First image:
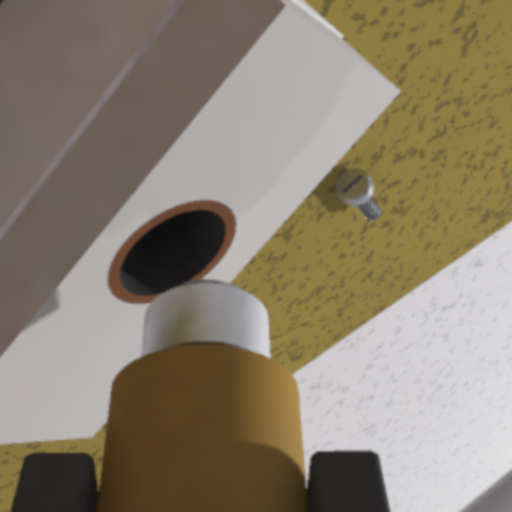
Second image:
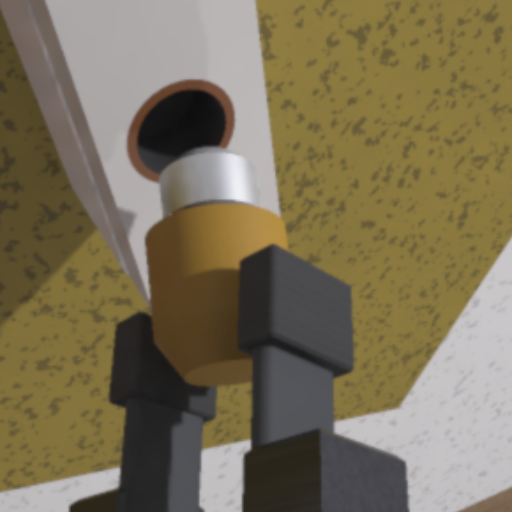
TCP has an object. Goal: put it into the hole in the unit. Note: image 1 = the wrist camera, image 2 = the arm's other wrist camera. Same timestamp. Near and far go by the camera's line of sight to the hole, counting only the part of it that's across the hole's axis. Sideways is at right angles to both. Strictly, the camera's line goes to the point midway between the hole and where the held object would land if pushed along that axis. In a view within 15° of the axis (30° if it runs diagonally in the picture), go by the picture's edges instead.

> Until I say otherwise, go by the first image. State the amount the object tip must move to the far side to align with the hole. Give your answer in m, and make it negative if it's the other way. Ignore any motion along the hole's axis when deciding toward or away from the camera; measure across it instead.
0.0000

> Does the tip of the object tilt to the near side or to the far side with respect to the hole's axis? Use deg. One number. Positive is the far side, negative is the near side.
11

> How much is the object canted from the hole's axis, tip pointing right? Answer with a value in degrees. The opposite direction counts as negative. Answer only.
28
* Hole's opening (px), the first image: x=174, y=253
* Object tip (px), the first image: x=206, y=304
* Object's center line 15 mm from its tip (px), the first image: x=204, y=402
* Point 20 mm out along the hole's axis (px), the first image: x=241, y=357
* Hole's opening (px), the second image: x=182, y=133
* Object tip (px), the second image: x=207, y=165
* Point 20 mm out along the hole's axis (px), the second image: x=232, y=196
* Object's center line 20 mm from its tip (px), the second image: x=219, y=268
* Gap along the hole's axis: 0.0103 m
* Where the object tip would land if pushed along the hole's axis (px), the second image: x=182, y=134
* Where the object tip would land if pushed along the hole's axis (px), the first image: x=174, y=254
